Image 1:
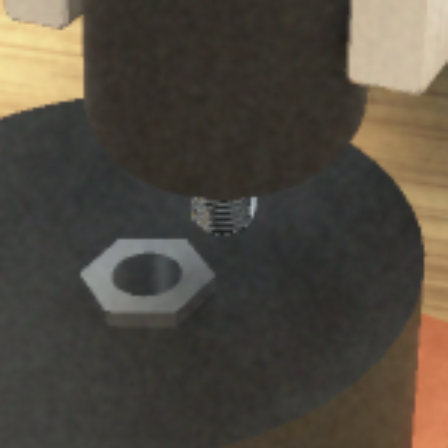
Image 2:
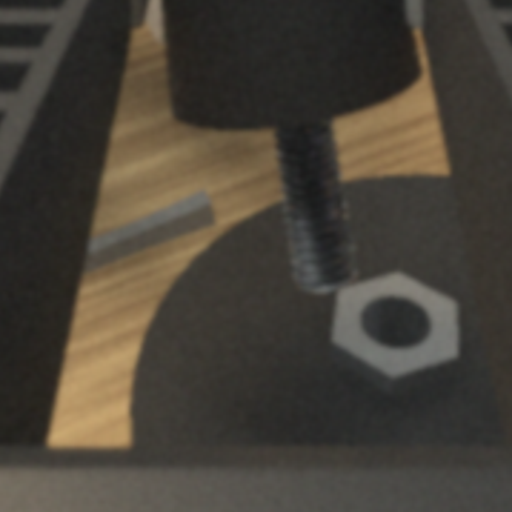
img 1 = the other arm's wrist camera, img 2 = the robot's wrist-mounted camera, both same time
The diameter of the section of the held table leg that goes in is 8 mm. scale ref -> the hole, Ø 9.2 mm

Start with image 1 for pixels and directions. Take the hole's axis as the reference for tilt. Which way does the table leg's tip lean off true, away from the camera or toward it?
Away
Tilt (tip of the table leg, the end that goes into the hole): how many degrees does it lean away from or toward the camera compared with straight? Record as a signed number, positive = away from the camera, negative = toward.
17°
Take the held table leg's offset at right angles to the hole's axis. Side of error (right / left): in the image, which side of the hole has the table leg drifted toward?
Right
